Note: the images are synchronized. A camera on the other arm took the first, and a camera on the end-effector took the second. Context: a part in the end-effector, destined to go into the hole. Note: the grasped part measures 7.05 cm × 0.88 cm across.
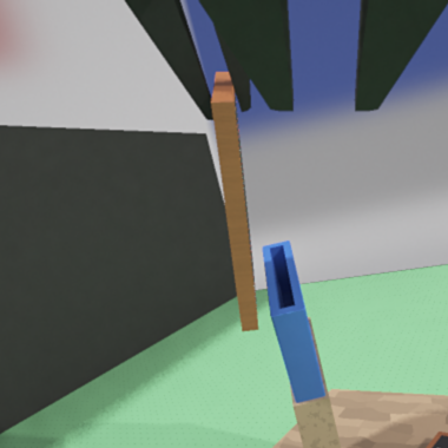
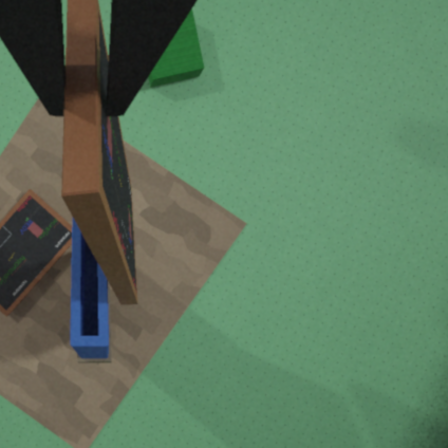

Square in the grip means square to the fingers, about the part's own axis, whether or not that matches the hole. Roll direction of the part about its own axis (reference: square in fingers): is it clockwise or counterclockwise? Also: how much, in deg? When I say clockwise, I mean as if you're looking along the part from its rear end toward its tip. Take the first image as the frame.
0.0°

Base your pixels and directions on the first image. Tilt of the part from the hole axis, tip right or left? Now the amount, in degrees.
8.9° left

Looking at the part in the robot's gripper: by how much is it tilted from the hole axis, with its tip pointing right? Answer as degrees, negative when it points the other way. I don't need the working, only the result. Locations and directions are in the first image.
-8.9

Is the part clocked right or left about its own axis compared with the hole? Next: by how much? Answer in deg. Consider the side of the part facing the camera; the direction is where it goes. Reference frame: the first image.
0.0°

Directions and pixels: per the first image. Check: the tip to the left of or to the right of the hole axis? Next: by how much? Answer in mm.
22.4 mm left

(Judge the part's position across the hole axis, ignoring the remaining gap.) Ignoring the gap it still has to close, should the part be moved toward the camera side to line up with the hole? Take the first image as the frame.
No

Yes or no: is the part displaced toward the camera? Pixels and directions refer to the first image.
Yes
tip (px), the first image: (248, 294)
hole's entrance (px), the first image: (281, 273)
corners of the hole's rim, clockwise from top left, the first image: (269, 248), (283, 245), (295, 305), (278, 309)
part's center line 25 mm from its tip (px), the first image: (244, 257)
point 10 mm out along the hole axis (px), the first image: (277, 260)
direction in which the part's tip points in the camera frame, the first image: [0.01, 0.84, 0.55]
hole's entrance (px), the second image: (89, 269)
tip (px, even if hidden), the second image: (126, 242)
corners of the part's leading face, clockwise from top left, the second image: (117, 189), (130, 188), (137, 303), (122, 304)
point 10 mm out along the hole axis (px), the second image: (88, 263)
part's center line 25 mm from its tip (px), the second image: (121, 223)
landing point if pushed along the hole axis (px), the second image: (126, 243)
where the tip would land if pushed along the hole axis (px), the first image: (248, 295)

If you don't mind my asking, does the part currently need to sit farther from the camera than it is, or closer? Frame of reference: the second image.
closer

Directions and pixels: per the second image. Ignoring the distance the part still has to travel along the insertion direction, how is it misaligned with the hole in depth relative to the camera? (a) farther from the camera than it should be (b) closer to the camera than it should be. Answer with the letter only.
a

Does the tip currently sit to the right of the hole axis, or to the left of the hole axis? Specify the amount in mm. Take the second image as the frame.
20.6 mm right

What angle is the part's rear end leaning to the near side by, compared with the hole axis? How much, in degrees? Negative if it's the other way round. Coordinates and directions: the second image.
+0.6
